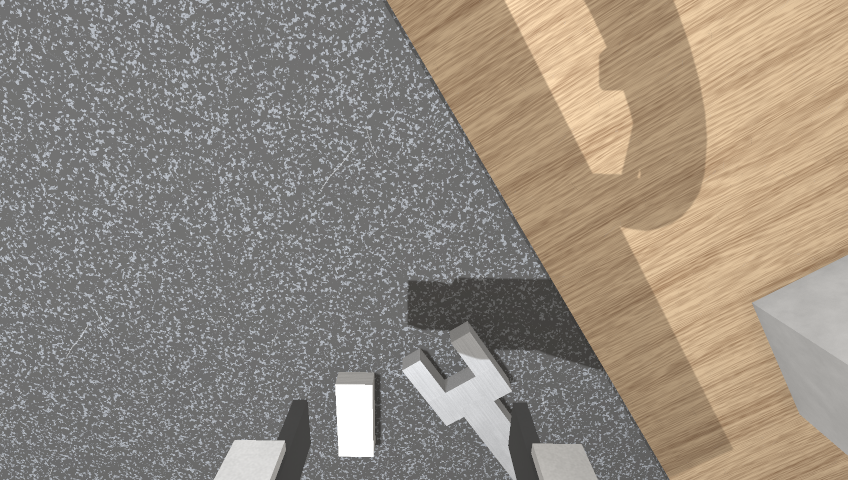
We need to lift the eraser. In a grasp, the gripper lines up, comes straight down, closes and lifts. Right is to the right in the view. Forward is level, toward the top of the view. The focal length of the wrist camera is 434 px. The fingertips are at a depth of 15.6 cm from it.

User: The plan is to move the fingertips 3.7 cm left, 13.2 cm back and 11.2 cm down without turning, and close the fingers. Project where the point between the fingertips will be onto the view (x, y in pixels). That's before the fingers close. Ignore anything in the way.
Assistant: (362, 457)

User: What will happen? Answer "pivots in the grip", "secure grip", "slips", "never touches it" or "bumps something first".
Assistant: secure grip

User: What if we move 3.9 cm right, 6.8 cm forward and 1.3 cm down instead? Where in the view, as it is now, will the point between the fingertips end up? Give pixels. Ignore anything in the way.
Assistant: (526, 230)

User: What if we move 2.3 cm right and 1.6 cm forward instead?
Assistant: (475, 384)
